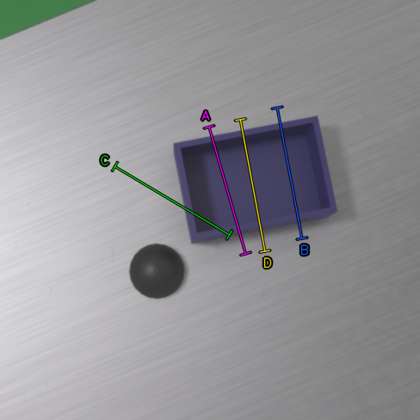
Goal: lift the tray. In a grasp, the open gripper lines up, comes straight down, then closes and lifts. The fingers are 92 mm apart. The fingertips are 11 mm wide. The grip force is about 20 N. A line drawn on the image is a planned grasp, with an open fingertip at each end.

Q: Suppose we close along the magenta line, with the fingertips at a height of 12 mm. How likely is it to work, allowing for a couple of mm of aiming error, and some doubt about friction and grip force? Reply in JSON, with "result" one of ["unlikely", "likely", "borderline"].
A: {"result": "likely"}
